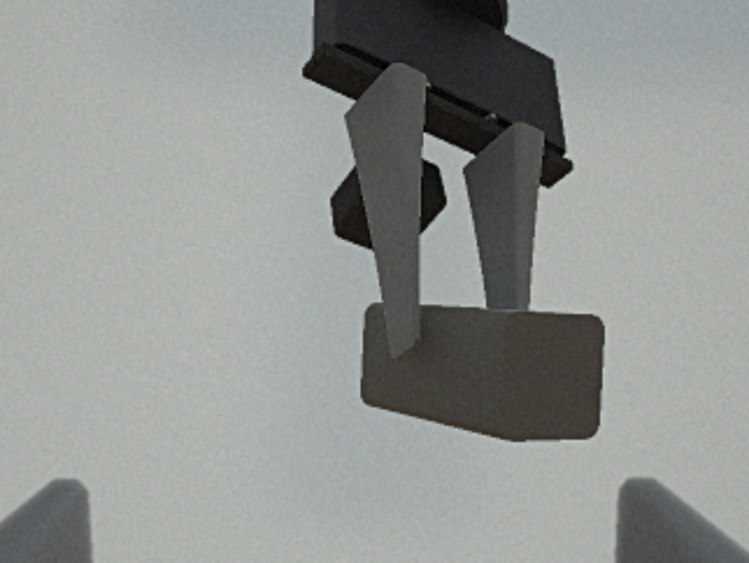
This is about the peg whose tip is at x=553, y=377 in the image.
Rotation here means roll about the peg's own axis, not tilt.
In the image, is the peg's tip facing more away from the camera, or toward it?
Toward
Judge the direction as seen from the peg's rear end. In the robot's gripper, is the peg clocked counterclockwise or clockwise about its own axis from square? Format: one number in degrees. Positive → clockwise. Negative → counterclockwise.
+14.9
